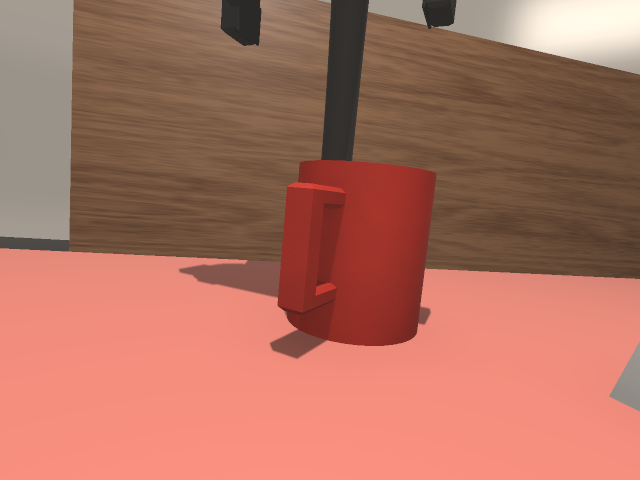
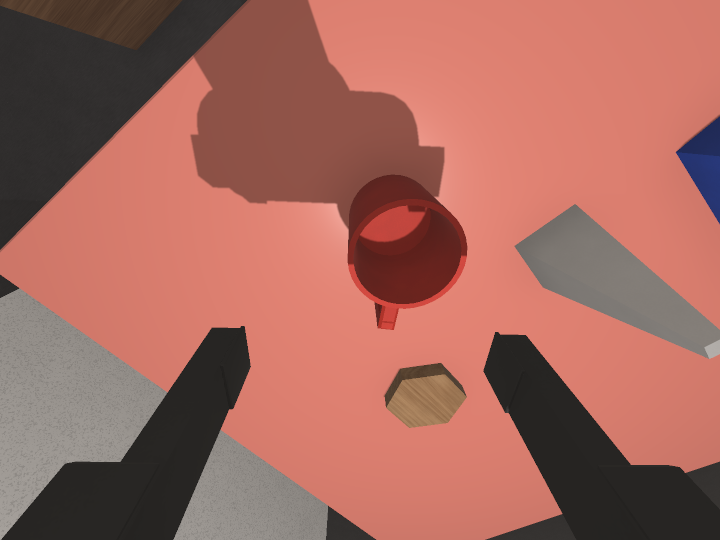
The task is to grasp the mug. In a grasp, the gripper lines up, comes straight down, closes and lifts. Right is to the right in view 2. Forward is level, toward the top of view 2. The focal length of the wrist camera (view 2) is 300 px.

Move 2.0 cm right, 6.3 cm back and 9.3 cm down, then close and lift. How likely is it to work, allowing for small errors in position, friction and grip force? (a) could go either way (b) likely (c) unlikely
a

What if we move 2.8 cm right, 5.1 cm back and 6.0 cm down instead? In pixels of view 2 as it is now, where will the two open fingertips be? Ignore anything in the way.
(334, 345) and (479, 348)

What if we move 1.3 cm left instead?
(214, 346) and (456, 352)

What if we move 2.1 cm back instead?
(256, 385) and (479, 389)

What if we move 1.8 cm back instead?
(254, 380) and (479, 384)
